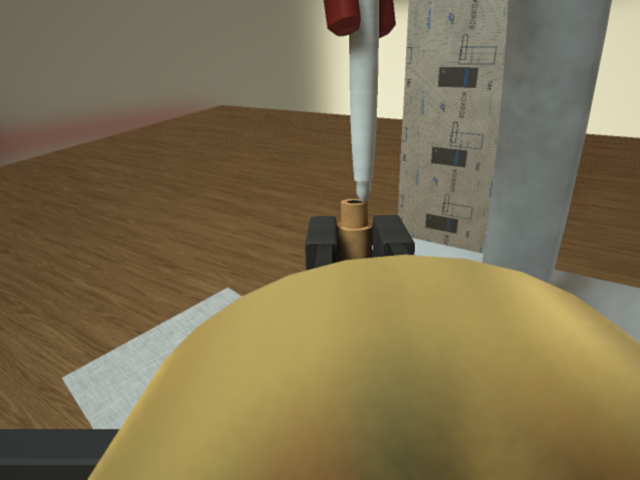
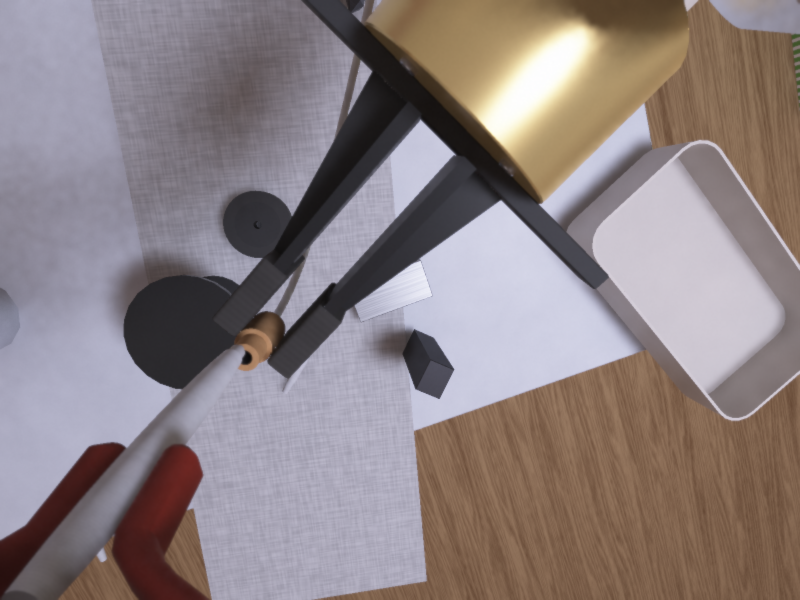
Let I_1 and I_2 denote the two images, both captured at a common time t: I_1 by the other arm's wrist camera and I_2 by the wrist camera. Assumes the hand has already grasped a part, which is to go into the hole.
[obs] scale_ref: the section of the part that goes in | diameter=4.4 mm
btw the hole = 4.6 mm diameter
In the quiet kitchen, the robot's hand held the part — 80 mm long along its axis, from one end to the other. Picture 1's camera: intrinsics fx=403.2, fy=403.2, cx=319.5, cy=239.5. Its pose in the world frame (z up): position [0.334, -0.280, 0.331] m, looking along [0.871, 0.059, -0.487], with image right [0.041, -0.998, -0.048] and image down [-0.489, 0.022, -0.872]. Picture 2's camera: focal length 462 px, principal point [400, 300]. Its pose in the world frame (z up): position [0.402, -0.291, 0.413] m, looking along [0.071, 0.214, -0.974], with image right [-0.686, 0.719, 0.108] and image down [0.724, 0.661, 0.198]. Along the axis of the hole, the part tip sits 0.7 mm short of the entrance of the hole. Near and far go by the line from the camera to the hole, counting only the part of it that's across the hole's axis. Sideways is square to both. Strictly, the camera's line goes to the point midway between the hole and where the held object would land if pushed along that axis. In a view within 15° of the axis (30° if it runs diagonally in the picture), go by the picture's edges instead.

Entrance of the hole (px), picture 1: [354, 201]
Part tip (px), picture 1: [363, 201]
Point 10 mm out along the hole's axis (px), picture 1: [354, 171]
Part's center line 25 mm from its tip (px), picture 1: [363, 120]
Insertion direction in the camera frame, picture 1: [0.02, 0.95, 0.31]
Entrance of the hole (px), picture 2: [244, 357]
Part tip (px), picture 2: [240, 347]
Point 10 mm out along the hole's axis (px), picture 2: [231, 373]
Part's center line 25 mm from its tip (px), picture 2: [203, 391]
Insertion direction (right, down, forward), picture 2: [0.04, -0.32, 0.95]
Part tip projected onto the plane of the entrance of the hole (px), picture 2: [241, 347]
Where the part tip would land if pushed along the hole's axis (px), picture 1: [363, 203]
